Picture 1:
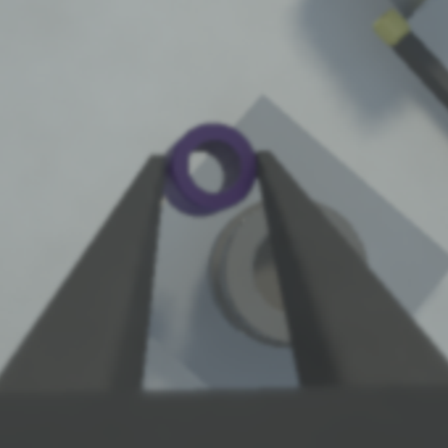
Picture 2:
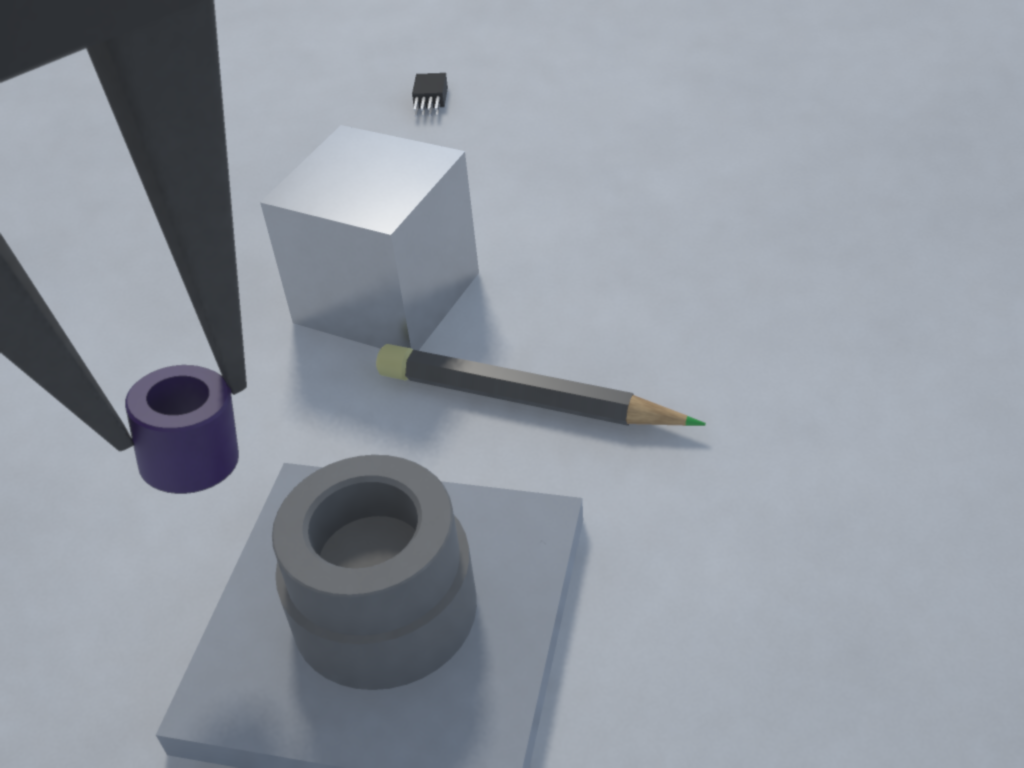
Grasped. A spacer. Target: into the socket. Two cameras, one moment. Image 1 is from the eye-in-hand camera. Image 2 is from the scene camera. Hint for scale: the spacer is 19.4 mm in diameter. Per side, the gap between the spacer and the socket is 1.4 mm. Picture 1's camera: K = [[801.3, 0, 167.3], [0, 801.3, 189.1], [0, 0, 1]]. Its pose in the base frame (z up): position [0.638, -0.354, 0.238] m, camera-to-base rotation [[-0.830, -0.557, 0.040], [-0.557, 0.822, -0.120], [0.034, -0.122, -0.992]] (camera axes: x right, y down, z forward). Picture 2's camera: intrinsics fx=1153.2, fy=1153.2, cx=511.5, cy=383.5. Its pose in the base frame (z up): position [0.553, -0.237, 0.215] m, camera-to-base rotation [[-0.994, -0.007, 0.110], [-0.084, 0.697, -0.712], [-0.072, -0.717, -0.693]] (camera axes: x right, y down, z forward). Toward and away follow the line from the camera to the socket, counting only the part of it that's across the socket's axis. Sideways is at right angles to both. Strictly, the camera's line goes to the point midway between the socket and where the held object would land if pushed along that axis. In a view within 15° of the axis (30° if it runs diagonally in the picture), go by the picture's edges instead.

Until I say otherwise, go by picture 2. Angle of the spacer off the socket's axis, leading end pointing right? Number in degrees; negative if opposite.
-8
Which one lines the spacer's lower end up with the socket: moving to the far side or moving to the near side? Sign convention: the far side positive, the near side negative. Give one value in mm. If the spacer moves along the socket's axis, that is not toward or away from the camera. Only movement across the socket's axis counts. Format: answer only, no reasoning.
-18
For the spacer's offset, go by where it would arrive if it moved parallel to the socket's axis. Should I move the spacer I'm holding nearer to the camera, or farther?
I should move it nearer.
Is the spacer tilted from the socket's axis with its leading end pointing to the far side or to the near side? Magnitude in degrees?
1 degree to the near side
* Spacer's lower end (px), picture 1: (198, 176)
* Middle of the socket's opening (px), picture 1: (297, 270)
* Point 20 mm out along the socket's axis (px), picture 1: (314, 268)
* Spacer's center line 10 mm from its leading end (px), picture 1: (208, 170)
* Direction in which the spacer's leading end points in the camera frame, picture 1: [-0.18, 0.12, 0.98]
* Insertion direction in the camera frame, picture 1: [-0.03, 0.12, 0.99]
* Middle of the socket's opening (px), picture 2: (362, 520)
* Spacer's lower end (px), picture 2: (188, 458)
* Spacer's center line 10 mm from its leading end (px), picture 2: (182, 421)
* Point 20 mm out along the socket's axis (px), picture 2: (345, 453)
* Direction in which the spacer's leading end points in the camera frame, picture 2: [-0.06, 0.77, 0.64]
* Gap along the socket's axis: 14 mm
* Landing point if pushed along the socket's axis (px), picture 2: (206, 503)
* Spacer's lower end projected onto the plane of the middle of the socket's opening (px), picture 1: (194, 183)
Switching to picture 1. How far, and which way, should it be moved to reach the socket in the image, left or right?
26 mm right
